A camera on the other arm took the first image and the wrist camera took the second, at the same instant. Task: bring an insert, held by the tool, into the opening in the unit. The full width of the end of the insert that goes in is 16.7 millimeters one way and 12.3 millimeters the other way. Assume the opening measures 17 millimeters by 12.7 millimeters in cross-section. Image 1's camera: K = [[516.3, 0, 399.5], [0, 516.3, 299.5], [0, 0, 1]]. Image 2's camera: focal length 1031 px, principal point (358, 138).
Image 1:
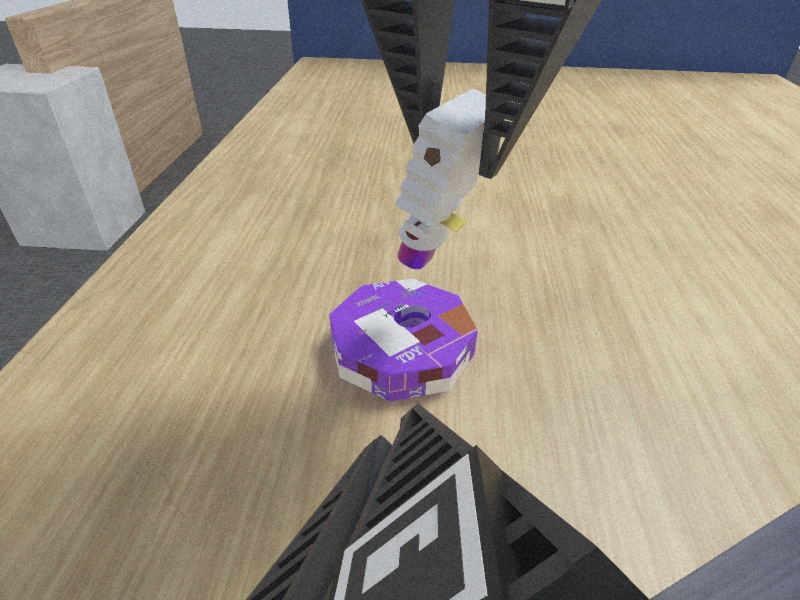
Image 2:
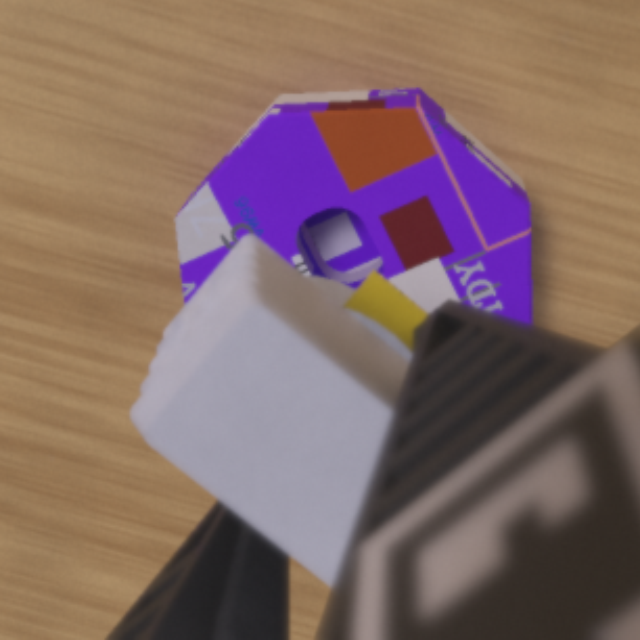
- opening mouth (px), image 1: (412, 316)
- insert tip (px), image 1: (414, 256)
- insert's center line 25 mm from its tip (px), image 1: (433, 207)
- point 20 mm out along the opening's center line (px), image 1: (413, 279)
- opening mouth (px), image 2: (339, 254)
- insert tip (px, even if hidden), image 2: (324, 333)
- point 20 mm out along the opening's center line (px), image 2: (330, 301)
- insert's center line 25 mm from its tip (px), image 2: (337, 380)
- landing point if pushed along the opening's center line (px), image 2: (340, 254)
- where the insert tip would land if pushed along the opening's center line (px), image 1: (412, 316)

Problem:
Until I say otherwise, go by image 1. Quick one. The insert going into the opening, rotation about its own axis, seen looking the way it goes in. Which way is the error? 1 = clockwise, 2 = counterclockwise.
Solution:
2

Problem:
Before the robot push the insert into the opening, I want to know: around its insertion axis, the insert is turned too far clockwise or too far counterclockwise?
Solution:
Too far counterclockwise

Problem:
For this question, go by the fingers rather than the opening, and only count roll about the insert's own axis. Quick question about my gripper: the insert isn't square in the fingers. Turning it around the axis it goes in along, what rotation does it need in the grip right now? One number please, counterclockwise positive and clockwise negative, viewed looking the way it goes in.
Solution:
-7°

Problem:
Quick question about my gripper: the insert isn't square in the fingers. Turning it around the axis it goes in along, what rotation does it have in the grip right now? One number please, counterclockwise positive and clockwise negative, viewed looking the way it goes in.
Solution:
7°

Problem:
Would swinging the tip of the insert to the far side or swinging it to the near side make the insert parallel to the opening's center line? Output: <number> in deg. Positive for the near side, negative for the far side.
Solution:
5

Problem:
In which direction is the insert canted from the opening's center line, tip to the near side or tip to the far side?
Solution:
far side

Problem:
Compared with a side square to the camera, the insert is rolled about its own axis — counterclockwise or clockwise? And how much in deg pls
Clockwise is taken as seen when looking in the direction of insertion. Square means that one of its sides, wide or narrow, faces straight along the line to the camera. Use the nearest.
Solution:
17° clockwise

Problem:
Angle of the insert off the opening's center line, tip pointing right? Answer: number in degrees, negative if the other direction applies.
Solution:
-14

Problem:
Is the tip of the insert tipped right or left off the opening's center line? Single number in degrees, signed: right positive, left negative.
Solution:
-14

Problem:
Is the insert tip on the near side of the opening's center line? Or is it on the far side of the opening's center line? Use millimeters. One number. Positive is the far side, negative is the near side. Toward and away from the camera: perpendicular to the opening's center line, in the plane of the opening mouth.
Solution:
0
